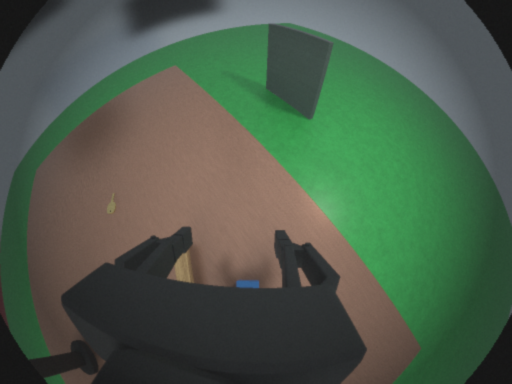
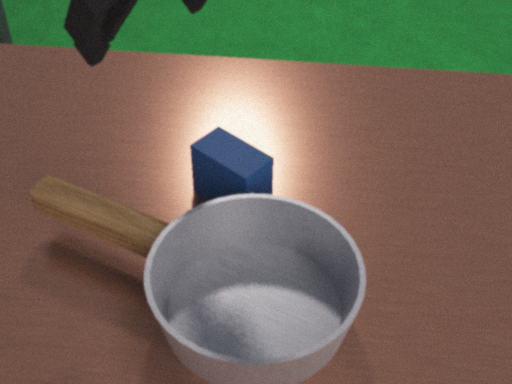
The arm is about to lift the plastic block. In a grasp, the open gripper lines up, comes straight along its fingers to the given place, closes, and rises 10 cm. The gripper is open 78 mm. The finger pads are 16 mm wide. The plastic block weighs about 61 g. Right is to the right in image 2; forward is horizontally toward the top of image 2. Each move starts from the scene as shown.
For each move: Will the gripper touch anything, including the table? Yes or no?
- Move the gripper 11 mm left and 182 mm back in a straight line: No
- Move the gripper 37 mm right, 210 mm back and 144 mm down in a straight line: Yes
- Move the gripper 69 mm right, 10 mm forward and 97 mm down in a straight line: Yes
